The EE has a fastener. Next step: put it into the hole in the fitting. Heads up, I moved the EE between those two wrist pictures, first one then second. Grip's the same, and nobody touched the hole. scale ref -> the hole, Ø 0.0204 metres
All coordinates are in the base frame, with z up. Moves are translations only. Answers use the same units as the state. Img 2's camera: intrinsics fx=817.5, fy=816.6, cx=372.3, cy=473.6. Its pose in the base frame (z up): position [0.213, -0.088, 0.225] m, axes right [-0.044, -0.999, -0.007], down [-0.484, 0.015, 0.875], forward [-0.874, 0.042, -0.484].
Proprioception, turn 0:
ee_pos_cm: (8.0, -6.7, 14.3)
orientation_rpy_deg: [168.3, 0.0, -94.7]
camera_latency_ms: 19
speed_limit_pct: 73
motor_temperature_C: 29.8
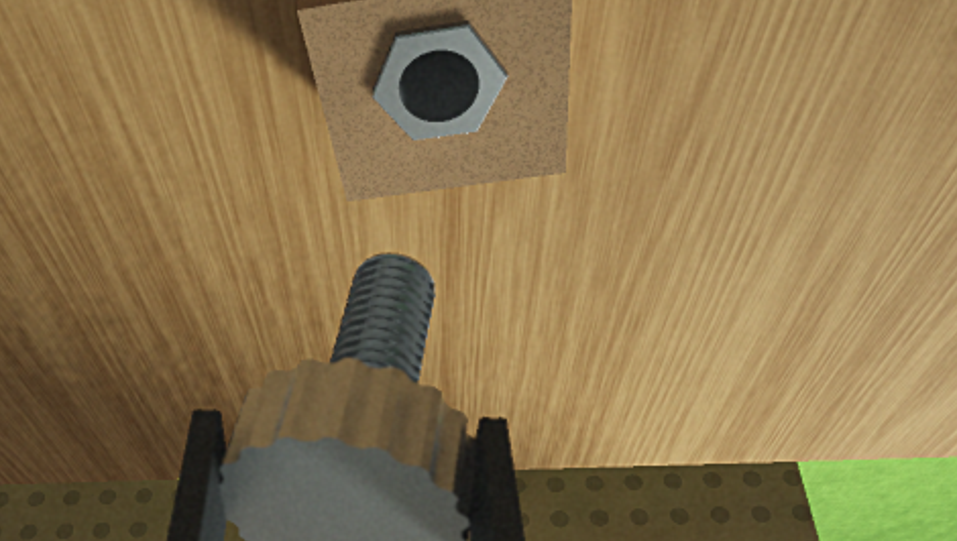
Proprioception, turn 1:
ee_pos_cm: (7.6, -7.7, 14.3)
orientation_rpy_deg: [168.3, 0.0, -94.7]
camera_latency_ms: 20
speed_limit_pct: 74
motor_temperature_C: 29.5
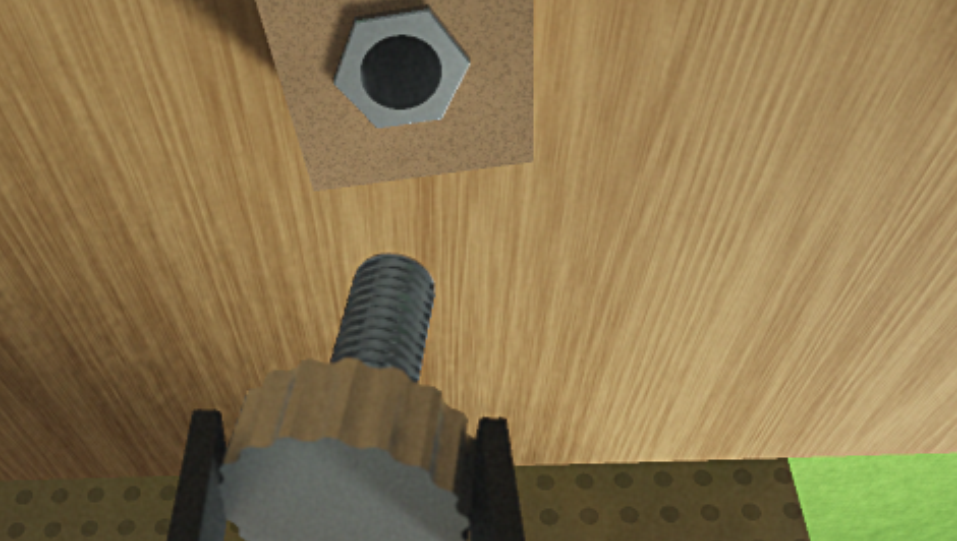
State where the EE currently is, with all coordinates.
(7.6, -7.7, 14.3)

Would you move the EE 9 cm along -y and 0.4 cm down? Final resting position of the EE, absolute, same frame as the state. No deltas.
(7.6, -16.7, 13.9)

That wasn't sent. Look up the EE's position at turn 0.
(8.0, -6.7, 14.3)
